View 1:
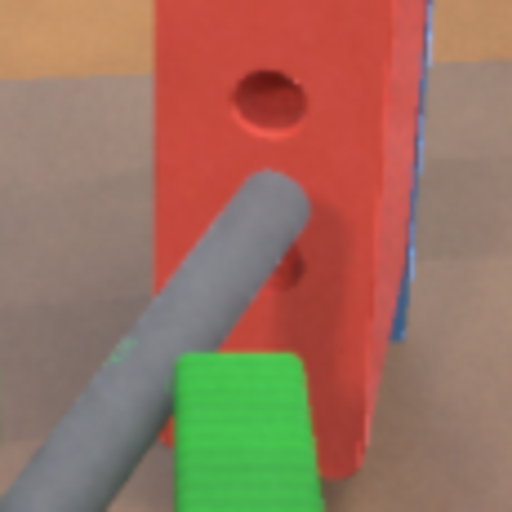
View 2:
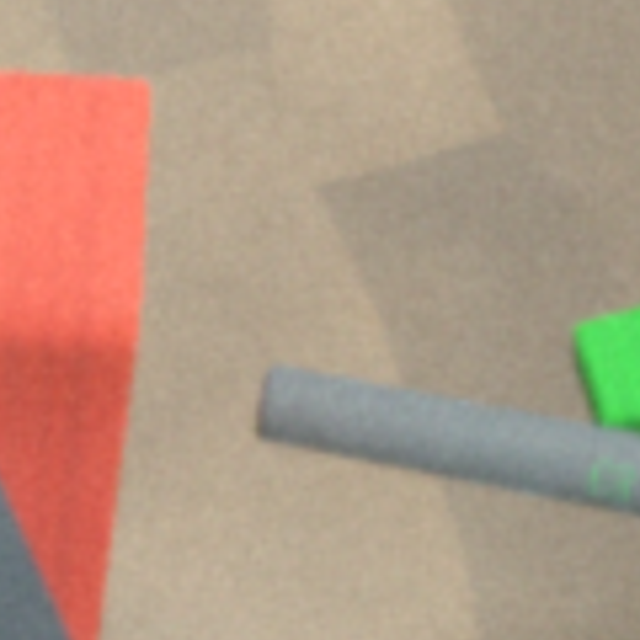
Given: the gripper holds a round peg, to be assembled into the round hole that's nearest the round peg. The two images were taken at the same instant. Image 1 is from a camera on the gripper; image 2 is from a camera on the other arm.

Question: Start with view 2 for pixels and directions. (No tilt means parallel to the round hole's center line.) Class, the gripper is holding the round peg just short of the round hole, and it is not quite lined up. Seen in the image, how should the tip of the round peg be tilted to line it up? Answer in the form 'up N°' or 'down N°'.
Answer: down 8°

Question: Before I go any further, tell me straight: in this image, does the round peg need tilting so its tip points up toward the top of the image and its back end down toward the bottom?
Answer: No

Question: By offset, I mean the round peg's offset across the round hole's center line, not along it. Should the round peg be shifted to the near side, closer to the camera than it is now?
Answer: Yes

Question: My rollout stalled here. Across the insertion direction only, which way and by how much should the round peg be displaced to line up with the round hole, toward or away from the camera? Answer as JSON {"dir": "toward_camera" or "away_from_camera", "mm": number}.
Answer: {"dir": "toward_camera", "mm": 3.0}

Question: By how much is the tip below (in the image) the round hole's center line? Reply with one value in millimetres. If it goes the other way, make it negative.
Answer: -2.0

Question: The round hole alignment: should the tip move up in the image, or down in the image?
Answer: Down

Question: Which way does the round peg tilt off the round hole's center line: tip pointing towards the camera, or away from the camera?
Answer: Away

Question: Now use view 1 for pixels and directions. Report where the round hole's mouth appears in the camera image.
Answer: [268, 104]

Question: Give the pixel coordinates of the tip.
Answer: [277, 199]

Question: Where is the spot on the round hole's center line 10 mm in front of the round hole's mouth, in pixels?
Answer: [247, 166]

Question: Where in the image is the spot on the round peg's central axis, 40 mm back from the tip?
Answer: [76, 473]

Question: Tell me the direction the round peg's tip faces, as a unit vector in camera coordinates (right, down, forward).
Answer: [0.41, -0.37, 0.83]

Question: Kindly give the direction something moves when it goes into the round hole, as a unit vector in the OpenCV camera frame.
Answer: [0.23, -0.47, 0.85]

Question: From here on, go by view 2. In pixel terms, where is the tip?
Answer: [260, 401]

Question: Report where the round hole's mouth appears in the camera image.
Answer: [118, 415]

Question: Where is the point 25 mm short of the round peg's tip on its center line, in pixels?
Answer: [562, 460]

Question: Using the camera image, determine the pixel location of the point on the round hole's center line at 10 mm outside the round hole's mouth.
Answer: [239, 423]

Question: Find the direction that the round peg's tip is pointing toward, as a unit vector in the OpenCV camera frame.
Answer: [-0.97, -0.20, 0.17]

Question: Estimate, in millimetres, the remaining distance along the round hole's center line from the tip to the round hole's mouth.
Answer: 11.9 mm

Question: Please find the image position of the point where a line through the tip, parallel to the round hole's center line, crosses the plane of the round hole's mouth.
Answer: [118, 392]

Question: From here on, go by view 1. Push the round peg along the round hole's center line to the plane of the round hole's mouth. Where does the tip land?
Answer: [300, 124]
